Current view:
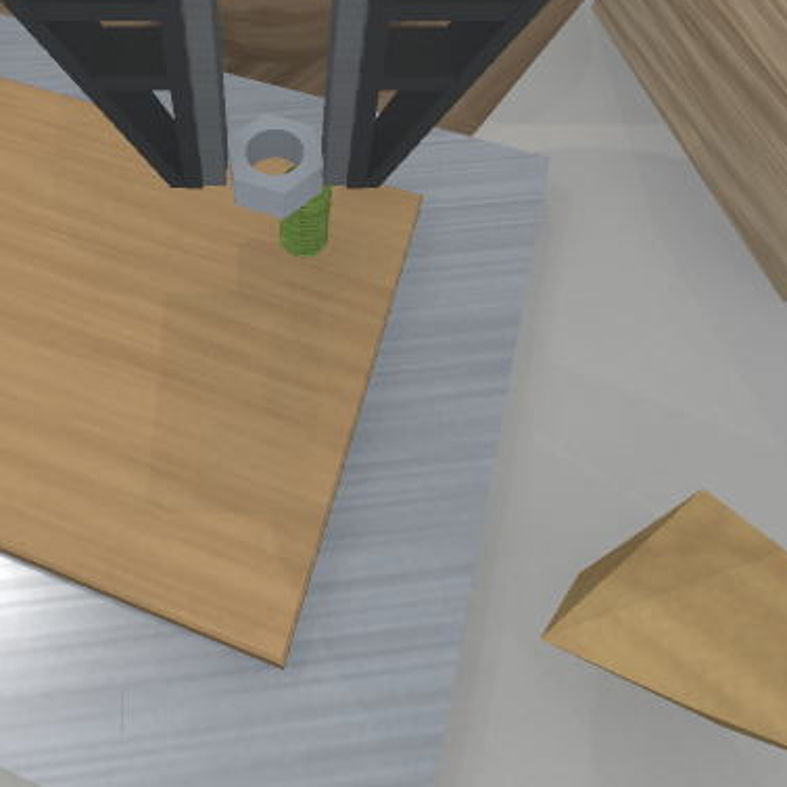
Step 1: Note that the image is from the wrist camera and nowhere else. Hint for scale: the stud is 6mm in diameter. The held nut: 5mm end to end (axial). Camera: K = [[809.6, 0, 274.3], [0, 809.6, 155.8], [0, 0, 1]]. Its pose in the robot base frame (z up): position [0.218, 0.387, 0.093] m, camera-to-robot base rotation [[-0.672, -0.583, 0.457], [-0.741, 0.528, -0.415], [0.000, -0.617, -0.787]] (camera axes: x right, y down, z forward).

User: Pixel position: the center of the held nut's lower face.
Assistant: [274, 180]
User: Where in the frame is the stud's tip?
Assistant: [306, 183]
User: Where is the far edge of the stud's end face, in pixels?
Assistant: [306, 162]
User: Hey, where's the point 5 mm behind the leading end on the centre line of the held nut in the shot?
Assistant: [274, 152]
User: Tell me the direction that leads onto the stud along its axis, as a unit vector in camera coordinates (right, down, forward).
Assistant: [0.00, 0.62, 0.79]
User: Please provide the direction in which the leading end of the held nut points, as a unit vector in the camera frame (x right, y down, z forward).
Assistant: [0.00, 0.62, 0.79]
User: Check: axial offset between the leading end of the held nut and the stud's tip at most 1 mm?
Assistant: Yes
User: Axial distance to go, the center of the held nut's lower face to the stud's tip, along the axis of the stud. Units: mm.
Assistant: 0.4 mm
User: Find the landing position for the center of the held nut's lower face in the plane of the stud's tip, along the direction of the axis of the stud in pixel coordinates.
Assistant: [274, 182]
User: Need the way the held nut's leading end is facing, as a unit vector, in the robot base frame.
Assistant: [0.00, 0.00, -1.00]
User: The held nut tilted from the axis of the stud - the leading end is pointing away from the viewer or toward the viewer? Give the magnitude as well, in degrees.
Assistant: 0.0°
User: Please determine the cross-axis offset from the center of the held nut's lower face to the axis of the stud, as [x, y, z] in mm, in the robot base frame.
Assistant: [-2.5, -2.5, 0.0]
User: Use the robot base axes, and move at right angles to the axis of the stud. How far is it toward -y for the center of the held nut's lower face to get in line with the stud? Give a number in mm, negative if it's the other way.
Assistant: 2.5
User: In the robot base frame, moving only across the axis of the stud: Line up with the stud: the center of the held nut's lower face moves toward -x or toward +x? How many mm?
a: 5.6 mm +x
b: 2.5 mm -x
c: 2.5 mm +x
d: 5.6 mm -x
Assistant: b
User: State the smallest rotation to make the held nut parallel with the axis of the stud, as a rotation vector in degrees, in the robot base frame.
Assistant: [0, 0, 0]
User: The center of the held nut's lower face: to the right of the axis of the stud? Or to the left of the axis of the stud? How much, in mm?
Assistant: 3.6 mm left
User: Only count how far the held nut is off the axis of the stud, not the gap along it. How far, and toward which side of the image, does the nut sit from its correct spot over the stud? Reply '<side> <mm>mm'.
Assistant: left 3.6mm
